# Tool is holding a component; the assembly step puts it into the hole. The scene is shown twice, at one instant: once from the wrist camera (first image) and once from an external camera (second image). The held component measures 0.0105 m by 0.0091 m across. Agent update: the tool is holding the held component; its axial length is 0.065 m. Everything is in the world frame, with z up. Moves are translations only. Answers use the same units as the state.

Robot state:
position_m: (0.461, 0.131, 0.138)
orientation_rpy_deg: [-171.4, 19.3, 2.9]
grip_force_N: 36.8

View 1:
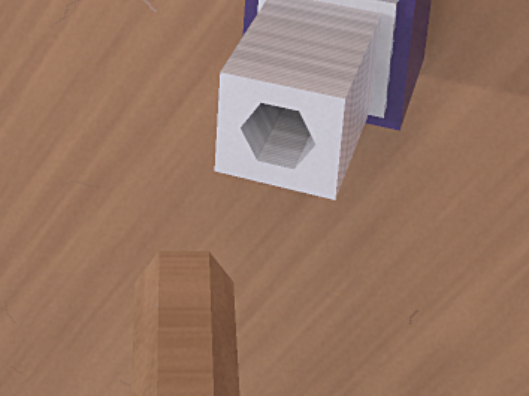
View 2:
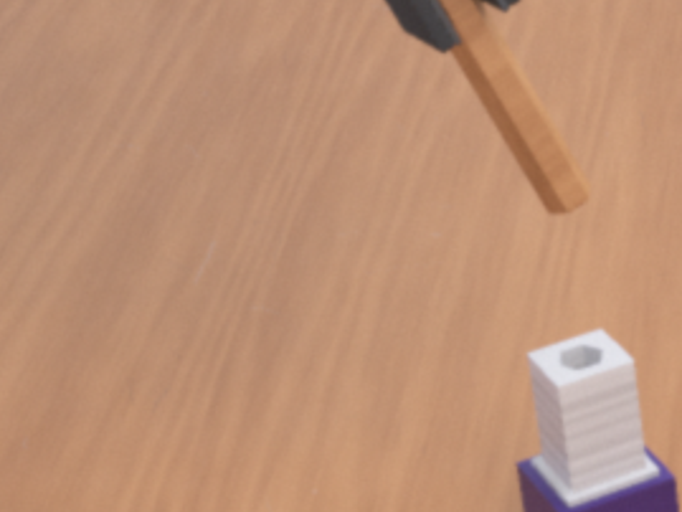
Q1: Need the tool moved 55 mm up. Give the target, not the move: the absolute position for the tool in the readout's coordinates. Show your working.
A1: Now at (0.461, 0.131, 0.138)
Move by (0.000, 0.000, 0.055)
x: 0.461 + 0.000 = 0.461
y: 0.131 + 0.000 = 0.131
z: 0.138 + 0.055 = 0.193
Final answer: (0.461, 0.131, 0.193)
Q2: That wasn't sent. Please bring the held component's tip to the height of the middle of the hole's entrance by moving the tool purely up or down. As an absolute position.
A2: (0.461, 0.131, 0.098)
